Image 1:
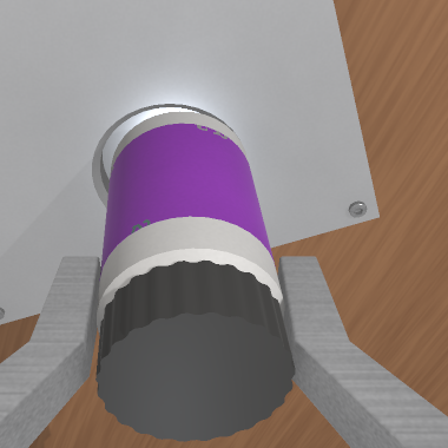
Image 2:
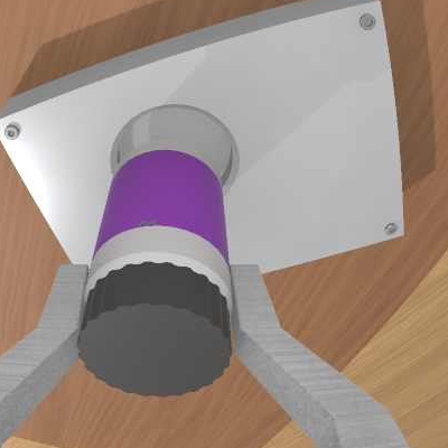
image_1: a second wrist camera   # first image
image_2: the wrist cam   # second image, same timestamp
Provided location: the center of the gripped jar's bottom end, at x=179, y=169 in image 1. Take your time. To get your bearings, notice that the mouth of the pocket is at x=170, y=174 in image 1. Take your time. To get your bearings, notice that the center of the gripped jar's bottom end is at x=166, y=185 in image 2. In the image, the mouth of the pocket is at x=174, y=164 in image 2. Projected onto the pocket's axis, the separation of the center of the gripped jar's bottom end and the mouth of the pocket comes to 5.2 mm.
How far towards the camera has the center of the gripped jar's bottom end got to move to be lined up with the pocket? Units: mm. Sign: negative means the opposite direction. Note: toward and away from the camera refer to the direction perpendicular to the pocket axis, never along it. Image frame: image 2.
5

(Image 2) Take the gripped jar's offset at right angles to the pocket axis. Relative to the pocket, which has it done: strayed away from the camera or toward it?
away

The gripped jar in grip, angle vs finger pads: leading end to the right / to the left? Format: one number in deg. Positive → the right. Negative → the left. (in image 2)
3.1

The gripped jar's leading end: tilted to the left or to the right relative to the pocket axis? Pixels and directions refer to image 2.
right
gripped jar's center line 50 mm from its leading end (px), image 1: x=190, y=309
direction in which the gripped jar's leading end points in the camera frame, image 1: [-0.05, -0.58, 0.81]
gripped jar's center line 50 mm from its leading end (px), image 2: x=158, y=299
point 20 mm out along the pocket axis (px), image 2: x=175, y=198
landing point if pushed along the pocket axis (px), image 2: x=167, y=177
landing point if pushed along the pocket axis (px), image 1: x=179, y=158
